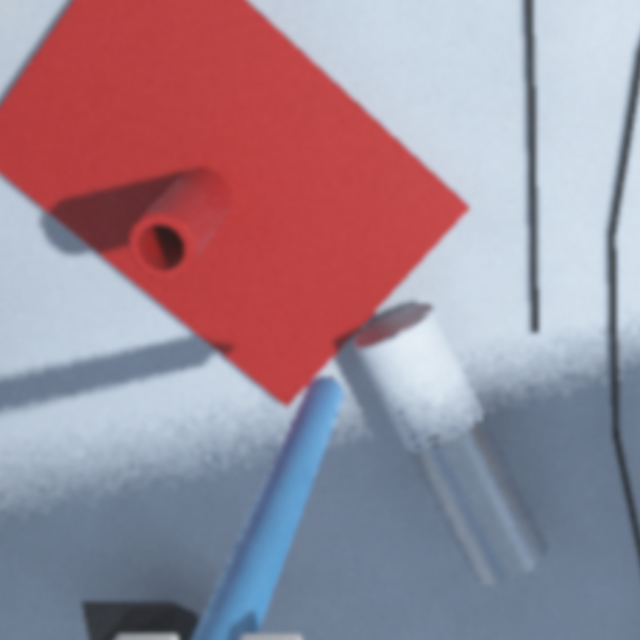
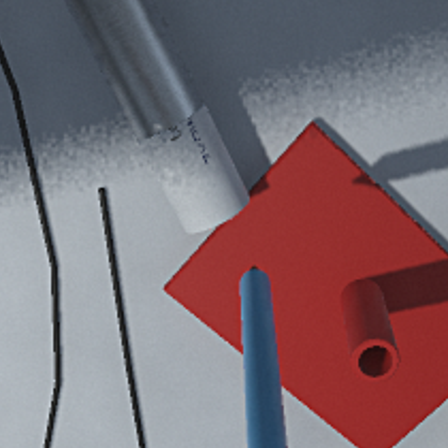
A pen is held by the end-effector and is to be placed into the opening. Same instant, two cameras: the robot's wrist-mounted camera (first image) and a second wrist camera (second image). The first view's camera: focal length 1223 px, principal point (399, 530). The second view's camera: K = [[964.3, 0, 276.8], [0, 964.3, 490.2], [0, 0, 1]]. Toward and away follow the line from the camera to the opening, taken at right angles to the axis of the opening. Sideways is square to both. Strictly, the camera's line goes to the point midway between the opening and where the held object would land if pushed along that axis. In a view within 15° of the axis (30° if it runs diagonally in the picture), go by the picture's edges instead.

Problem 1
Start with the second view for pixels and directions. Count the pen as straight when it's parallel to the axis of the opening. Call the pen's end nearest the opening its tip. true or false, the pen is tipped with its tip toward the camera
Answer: true

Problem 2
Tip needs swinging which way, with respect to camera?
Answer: Away from the camera.

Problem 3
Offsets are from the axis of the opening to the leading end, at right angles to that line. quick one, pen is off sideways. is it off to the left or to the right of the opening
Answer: to the left

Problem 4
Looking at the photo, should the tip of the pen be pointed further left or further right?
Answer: It should be pointed further right.

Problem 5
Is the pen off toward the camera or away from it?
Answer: toward
